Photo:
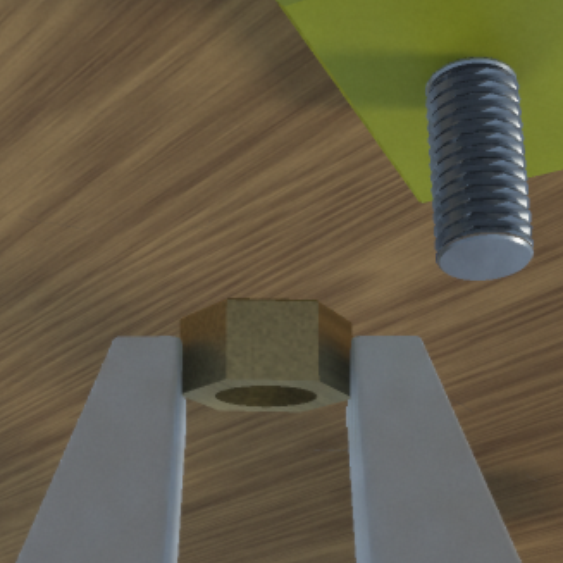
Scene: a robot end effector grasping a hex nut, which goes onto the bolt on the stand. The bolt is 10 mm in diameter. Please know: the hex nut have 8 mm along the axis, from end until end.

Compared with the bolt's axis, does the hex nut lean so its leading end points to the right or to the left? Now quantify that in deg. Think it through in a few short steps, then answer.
Leading end at (266, 319)
10 mm back along its center line: (266, 410)
If it were straight, that would be at (266, 405)
The difference has a component of 1.9 px to the left
At about 9.53 px/mm, that's 1.9 / 9.53 = 0.2 mm
Its tail end leans asin(0.2 / 10) = 1° that way, so its leading end points to the right
Answer: Right, 1°
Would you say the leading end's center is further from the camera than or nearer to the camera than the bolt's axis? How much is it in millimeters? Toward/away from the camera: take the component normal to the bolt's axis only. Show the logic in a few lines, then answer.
Leading end at (266, 319), bolt at (484, 260)
Gap along the axis ≈ 3.1 mm
Pushed straight on, it lands at (266, 293)
Its miss has a component of 22.8 px further from the camera
Scale that way ≈ 4.4 px/mm
Offset = 22.8 / 4.4 = 5.2 mm
Answer: Further, 5.2 mm
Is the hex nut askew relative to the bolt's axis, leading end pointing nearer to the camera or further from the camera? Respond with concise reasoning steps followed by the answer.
Leading end at (266, 319)
10 mm back along its center line: (266, 410)
If it were straight, that would be at (266, 405)
The difference has a component of 6.4 px further from the camera
At about 3.62 px/mm, that's 6.4 / 3.62 = 1.8 mm
Its tail end leans asin(1.8 / 10) = 10° that way, so its leading end points nearer to the camera
Answer: Nearer
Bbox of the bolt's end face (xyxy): [437, 236, 533, 281]
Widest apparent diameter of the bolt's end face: 96 px
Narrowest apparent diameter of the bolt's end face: 44 px
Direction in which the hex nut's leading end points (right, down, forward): [0.02, -0.97, 0.22]
